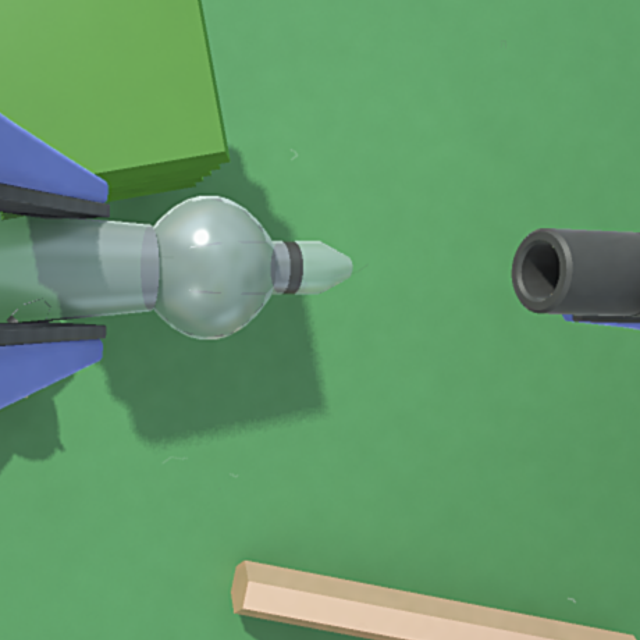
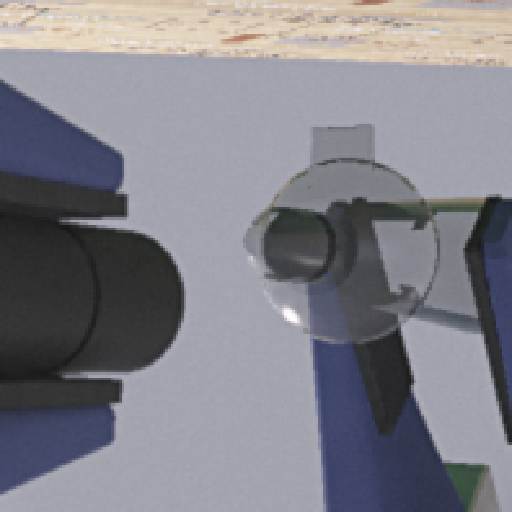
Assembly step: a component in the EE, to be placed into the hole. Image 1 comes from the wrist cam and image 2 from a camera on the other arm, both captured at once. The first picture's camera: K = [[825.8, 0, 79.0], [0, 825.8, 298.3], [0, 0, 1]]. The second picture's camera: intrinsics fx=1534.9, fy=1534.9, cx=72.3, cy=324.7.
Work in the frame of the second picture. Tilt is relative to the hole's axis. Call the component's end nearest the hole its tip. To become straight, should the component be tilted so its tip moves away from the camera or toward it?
It should be tilted so its tip moves toward the camera.
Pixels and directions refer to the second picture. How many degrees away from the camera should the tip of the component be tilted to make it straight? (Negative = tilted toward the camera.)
-2°
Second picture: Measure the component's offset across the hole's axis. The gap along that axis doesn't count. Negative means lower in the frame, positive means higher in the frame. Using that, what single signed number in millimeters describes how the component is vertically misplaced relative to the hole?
+5.6 mm
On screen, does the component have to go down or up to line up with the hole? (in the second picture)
Down
